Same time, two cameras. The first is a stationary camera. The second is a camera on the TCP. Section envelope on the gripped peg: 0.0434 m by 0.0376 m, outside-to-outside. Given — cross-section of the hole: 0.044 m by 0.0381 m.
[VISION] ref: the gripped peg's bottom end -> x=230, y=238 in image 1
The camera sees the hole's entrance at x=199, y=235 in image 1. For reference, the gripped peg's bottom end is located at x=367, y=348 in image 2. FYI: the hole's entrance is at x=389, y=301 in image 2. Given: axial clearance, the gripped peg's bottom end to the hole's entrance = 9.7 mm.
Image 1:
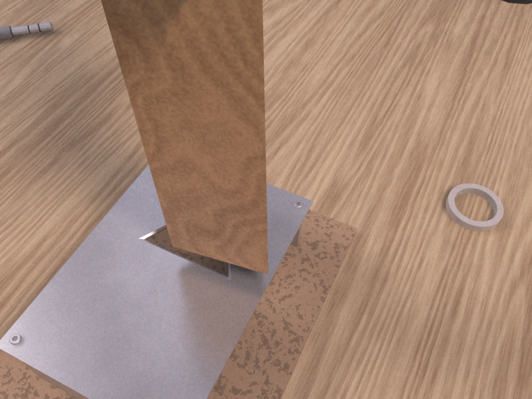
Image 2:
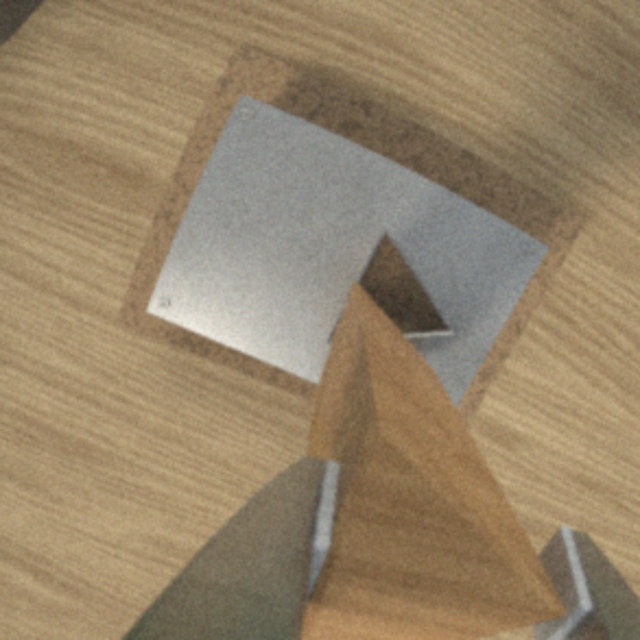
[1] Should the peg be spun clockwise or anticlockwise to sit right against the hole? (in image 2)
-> clockwise
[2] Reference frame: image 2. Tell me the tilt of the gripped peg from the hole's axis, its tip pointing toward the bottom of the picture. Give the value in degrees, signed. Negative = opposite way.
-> +2
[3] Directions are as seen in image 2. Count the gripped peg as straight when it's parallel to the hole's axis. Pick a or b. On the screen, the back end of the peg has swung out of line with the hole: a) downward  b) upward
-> b
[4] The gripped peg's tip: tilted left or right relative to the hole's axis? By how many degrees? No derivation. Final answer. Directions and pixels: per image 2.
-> Left, 1 degree
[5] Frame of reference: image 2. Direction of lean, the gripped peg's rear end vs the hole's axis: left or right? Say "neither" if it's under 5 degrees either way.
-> neither
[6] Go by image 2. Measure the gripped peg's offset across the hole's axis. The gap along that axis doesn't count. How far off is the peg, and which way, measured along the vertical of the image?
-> 14.5 mm toward the bottom
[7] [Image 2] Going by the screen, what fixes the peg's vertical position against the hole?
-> Bring it higher
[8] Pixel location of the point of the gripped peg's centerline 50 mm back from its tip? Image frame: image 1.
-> x=220, y=159
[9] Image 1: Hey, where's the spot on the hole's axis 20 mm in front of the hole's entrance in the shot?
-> x=195, y=209
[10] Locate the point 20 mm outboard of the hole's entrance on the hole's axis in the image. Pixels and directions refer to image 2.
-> x=392, y=312
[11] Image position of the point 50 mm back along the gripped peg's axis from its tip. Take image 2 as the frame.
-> x=375, y=390
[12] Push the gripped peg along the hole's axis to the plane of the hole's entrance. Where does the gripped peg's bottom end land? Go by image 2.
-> x=367, y=341
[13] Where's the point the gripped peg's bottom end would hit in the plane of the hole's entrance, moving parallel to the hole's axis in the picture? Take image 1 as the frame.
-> x=231, y=250
